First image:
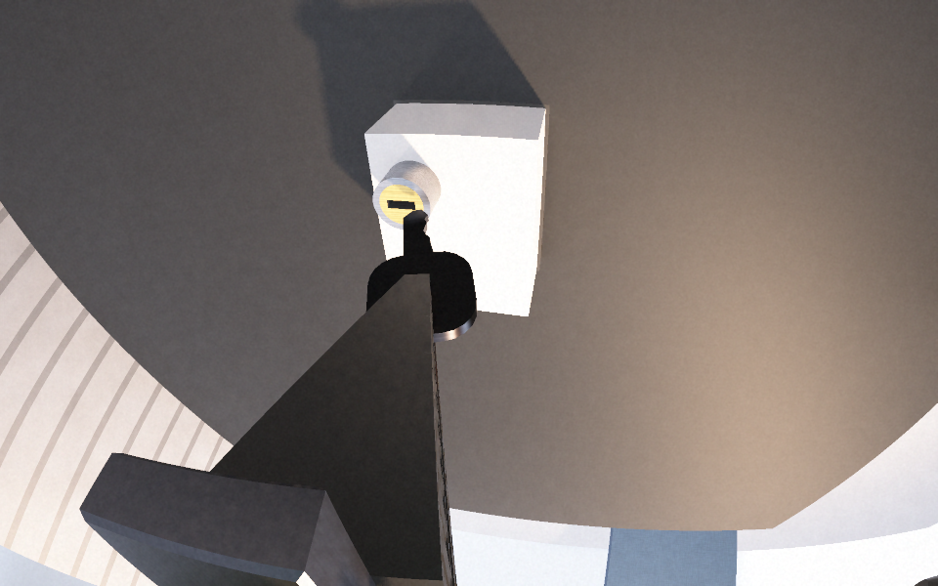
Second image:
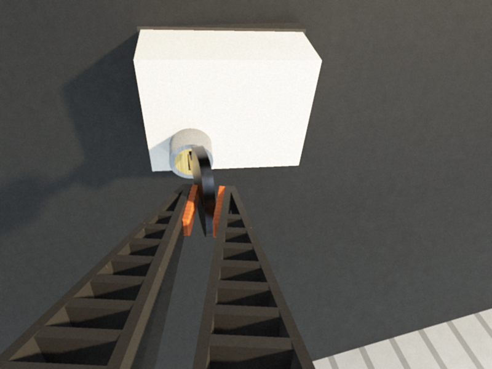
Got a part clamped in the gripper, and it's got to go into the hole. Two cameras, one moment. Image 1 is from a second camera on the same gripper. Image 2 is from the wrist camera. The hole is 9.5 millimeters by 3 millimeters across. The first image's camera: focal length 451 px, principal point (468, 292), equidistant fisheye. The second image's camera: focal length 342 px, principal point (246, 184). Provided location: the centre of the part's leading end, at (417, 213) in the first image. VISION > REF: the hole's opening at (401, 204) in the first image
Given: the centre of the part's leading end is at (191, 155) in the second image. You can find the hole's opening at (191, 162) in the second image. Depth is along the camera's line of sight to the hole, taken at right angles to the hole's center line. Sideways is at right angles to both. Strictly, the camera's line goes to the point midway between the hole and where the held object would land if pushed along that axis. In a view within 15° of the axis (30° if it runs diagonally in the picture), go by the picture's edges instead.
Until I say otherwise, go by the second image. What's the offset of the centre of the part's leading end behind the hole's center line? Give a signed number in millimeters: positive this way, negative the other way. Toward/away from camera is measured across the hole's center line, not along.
-6.8
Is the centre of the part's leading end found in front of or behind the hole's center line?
in front
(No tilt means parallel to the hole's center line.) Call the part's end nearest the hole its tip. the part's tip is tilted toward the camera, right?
no
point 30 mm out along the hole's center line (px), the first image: (364, 262)
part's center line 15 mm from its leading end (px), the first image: (418, 245)
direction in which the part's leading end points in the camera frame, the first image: [-0.10, -0.75, 0.66]
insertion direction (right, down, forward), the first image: [0.22, -0.66, 0.72]
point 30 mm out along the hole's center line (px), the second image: (193, 212)
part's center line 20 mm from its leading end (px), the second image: (197, 174)
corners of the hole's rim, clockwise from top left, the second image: (187, 153), (194, 153), (195, 170), (188, 170)
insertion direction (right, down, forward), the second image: [-0.13, -0.69, 0.71]
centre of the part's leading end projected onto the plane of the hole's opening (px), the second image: (191, 150)
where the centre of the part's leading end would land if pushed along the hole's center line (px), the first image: (421, 206)
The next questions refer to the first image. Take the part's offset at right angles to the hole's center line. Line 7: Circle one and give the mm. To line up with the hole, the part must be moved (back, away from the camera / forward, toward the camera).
Back, away from the camera, 3.6 mm
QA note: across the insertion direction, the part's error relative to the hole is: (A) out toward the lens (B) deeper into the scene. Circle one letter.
A
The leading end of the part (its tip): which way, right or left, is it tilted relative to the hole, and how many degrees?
Left, 19.0°
